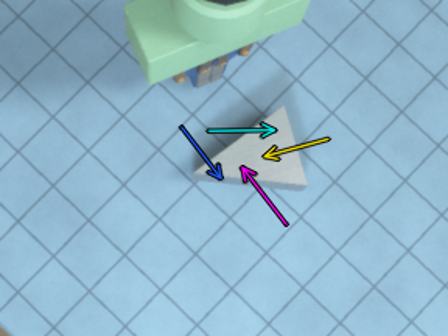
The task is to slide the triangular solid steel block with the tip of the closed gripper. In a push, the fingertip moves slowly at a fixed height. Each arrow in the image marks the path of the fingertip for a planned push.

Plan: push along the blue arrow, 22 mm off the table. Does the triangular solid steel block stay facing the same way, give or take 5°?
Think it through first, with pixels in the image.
The push goes from (181, 126) to (220, 178).
In the image, it goes mostly down.
The center of mass is at (259, 158).
The push's line passes left of the center of mass.
Pushing down, left of the center of mass, turns it counterclockwise.
Answer: No
